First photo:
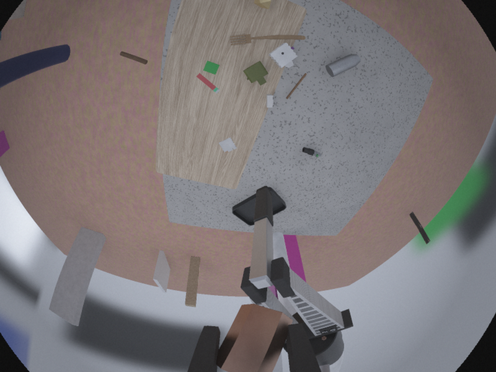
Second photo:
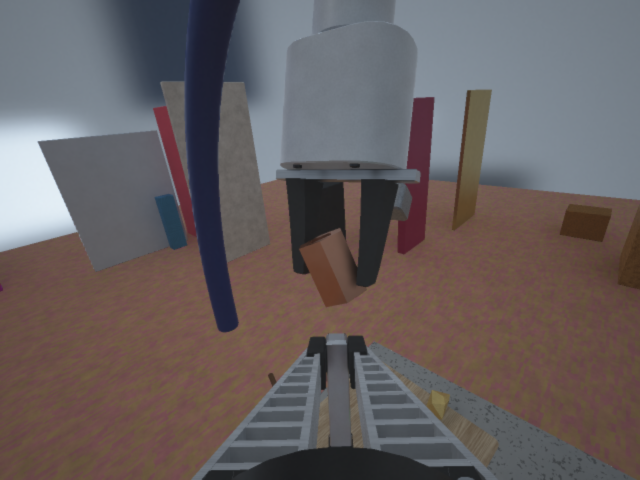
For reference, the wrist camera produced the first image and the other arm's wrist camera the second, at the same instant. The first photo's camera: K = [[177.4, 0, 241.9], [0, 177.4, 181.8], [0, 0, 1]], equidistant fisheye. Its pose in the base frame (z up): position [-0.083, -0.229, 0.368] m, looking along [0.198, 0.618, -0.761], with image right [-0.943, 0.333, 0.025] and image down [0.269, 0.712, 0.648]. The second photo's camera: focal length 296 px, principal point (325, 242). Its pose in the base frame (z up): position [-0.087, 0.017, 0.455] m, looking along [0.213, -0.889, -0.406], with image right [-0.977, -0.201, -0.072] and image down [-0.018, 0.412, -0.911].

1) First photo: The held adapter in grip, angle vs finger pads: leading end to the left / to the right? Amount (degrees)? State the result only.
23 degrees right
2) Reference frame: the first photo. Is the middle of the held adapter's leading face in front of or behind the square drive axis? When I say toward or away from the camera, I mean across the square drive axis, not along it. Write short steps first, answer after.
The first photo: leading end at (267, 312), square drive at (261, 284)
The second photo: leading end at (345, 294), square drive at (336, 336)
Let g be the gap along the axis, d the offset away from the first photo's camera, and s the offset to the right in the first photo
s ≈ 3.9 mm
In the first photo it looks 16.5 mm out along the axis: 0.84 g + 0.54 d - 0.01 s = 16.5
In the second photo it looks 23.3 mm out along the axis: 0.91 g - 0.37 d - 0.18 s = 23.3
Solving: g = 23.8 mm, d = -6.4 mm
Final answer: in front
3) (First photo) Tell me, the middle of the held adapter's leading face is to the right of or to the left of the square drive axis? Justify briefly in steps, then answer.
Leading end at (267, 312), square drive at (261, 284)
Gap along the axis ≈ 23.8 mm
Pushed straight on, it lands at (267, 279)
Its miss has a component of 6.2 px to the right
Scale that way ≈ 1.58 px/mm
Offset = 6.2 / 1.58 = 3.9 mm
Final answer: right
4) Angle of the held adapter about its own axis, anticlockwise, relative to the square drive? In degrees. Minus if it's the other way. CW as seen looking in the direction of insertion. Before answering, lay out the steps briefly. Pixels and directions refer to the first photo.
Across its leading end, its midline runs from (248, 309) to (288, 316)
Matched to the square drive, that would run from (248, 308) to (288, 316)
So it's rolled about 2° anticlockwise
Final answer: +2
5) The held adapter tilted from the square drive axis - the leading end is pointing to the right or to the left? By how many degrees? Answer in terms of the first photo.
18 degrees right
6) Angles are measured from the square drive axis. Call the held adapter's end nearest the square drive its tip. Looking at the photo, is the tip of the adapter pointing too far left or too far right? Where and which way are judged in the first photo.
It's pointing too far right.
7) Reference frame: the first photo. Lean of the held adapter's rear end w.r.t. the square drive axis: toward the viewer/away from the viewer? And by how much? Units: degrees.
12 degrees away
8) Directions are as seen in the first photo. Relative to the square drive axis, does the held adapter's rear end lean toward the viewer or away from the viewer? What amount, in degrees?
12 degrees away
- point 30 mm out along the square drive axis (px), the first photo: (259, 326)
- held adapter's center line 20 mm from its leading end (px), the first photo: (252, 345)
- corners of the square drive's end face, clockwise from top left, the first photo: (250, 282), (265, 278), (272, 286), (257, 289)
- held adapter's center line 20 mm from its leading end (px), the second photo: (331, 264)
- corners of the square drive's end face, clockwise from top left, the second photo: (327, 333), (345, 332), (345, 340), (327, 341)
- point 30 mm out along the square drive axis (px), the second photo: (334, 286)
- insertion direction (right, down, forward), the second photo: [0.04, 0.99, 0.11]
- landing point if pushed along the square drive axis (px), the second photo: (346, 333)
